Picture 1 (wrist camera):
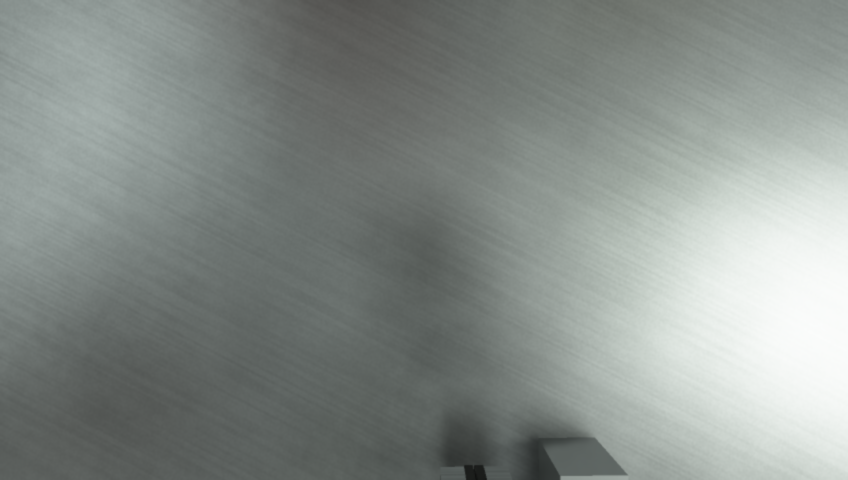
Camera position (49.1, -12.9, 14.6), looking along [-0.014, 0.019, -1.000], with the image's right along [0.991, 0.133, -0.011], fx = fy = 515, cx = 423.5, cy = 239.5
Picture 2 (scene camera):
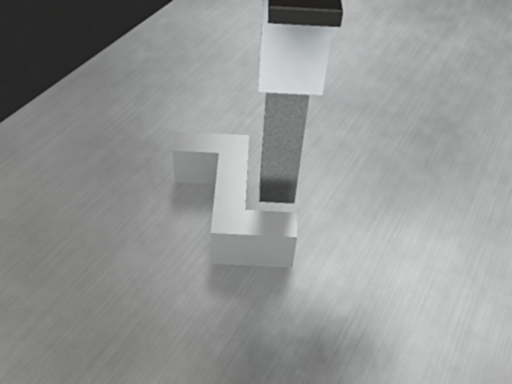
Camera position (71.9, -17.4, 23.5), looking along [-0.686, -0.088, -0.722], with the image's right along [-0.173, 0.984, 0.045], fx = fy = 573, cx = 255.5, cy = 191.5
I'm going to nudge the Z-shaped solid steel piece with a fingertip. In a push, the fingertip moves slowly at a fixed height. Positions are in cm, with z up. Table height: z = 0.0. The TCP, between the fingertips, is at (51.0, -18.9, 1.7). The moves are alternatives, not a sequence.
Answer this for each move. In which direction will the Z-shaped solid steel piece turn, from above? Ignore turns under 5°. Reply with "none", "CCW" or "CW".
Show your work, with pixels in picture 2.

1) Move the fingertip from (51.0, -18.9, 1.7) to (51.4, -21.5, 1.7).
Center of mass: (231, 196)
Path: (276, 193) to (227, 190)
Looking along the push, its line passes 0.1 cm left of the center of mass.
That leaves almost no lever to turn it.
Answer: none

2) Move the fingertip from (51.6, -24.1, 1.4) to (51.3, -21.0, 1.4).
Center of mass: (231, 196)
Path: (178, 188) to (237, 194)
Looking along the push, its line passes 0.1 cm right of the center of mass.
That leaves almost no lever to turn it.
Answer: none

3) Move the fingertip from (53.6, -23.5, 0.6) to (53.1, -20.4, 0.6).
Center of mass: (231, 196)
Path: (181, 229) to (241, 232)
Looking along the push, its line passes 1.9 cm right of the center of mass.
Pushing on the right turns it counterclockwise.
Answer: CCW

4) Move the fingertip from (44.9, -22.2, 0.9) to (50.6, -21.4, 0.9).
Center of mass: (231, 196)
Path: (238, 122) to (233, 189)
Looking along the push, its line passes 0.1 cm left of the center of mass.
That leaves almost no lever to turn it.
Answer: none

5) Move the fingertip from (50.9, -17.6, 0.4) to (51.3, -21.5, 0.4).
Center of mass: (231, 196)
Path: (299, 211) to (227, 205)
The line of the push goes through the center of mass.
That leaves almost no lever to turn it.
Answer: none

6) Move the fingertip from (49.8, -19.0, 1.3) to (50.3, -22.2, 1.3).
Center of mass: (231, 196)
Path: (278, 182) to (220, 179)
Looking along the push, its line passes 1.2 cm right of the center of mass.
Pushing on the right turns it counterclockwise.
Answer: CCW
